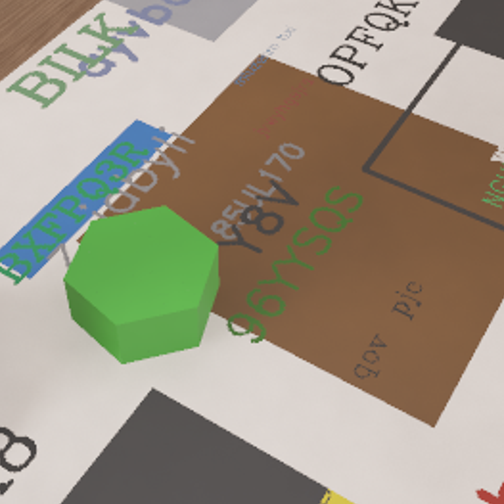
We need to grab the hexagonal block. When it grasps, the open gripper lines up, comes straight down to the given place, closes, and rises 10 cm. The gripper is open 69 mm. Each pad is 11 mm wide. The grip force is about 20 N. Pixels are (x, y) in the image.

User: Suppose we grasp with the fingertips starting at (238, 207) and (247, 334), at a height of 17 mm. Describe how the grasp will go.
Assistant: The fingers miss it, and close on air.
